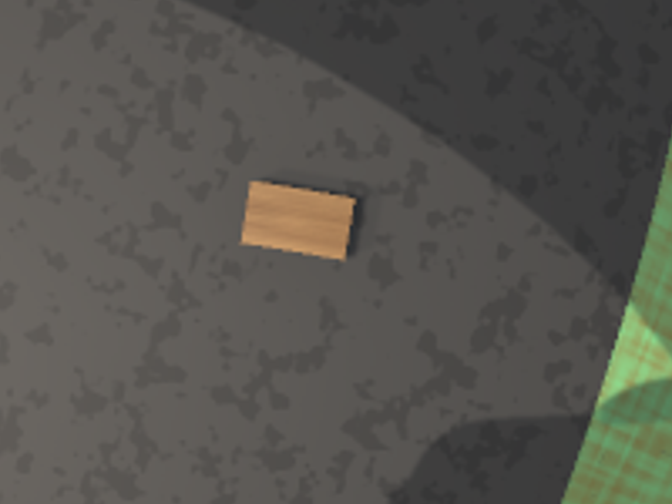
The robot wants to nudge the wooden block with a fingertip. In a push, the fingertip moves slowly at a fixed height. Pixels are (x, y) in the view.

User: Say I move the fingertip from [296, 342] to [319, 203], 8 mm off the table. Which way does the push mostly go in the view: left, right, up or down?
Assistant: up

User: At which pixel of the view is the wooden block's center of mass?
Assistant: [296, 220]

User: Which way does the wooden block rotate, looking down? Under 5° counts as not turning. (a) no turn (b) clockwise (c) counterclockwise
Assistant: c
